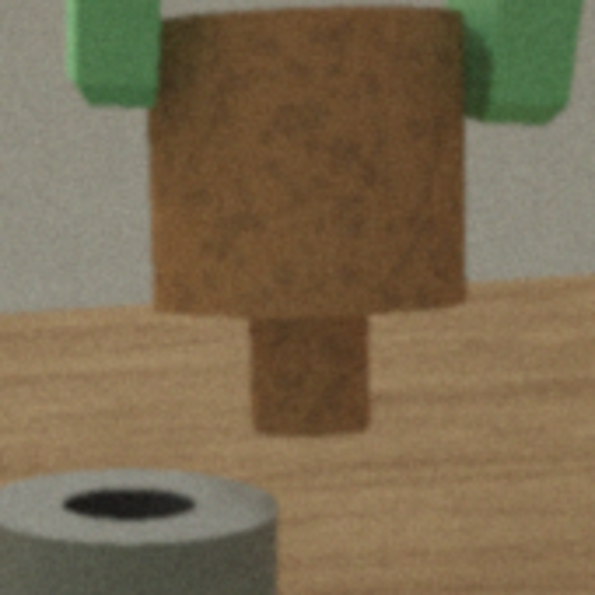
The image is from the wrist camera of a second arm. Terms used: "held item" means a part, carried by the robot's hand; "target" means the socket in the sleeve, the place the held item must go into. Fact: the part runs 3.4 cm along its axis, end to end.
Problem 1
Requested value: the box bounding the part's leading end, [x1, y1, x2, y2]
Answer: [254, 421, 367, 437]
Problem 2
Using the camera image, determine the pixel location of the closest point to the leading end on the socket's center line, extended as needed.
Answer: (129, 452)
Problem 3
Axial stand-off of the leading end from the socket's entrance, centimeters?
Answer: 0.42 cm
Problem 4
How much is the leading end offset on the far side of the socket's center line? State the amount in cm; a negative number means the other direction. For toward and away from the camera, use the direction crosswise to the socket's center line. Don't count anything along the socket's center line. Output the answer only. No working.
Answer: 0.98
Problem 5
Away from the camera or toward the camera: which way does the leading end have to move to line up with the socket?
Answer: toward
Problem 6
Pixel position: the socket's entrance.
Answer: (129, 503)
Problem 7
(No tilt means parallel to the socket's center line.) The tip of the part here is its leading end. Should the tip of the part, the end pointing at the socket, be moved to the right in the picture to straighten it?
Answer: No
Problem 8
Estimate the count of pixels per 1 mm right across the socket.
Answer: 12.5
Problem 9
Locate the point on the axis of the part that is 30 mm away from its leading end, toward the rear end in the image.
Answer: (303, 69)
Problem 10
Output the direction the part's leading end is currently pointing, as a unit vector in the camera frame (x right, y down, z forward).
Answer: [0.03, 0.99, 0.11]
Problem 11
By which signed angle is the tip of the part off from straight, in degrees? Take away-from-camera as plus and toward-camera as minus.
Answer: -4.2°
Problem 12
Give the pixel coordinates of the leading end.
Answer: (310, 429)
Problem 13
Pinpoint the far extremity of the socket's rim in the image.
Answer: (132, 488)
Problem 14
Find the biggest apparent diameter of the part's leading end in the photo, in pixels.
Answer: 113 px
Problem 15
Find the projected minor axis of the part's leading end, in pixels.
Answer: 15 px
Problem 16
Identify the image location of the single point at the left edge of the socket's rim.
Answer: (65, 502)
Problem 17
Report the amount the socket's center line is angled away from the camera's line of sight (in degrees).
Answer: 75.7°
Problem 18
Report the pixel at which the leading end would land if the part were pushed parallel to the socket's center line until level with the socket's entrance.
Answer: (310, 477)
